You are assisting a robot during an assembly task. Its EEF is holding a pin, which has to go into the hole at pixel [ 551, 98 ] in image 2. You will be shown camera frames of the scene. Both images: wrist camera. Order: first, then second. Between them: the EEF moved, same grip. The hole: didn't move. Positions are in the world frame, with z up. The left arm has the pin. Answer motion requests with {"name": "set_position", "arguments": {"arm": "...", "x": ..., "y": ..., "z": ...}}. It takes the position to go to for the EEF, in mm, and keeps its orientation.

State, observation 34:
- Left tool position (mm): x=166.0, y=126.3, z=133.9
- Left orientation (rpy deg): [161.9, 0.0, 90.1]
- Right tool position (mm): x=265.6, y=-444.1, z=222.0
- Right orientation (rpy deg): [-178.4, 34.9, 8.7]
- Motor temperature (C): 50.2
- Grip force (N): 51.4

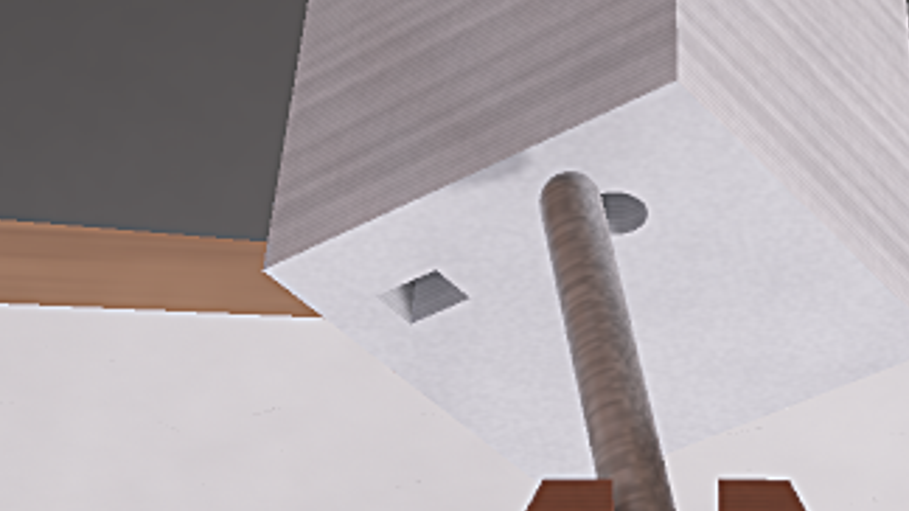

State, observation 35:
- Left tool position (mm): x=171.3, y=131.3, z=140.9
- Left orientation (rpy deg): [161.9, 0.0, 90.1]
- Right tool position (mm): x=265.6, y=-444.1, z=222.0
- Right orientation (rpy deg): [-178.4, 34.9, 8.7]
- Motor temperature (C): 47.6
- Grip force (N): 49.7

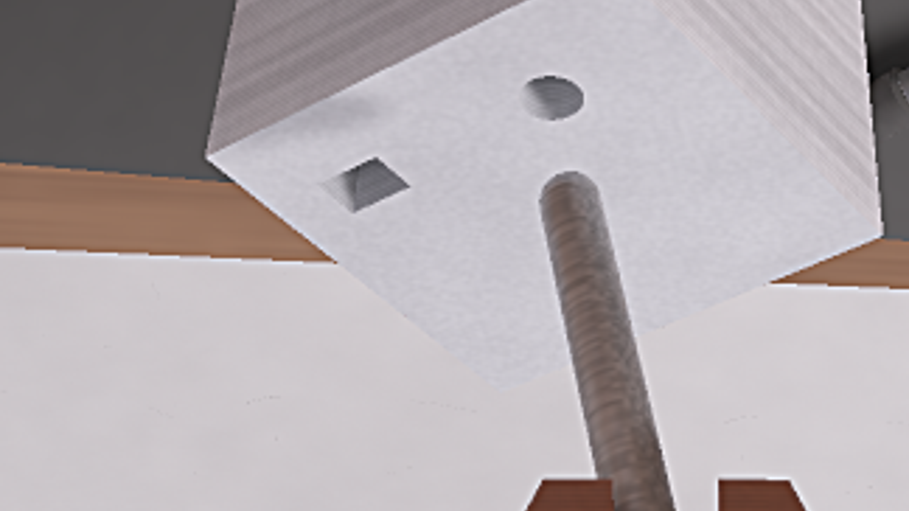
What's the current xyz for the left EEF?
x=171.3, y=131.3, z=140.9
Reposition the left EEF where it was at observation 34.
{"name": "set_position", "arguments": {"arm": "left", "x": 166.0, "y": 126.3, "z": 133.9}}
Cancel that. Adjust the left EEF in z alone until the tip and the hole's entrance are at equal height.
{"name": "set_position", "arguments": {"arm": "left", "x": 171.3, "y": 131.3, "z": 131.4}}
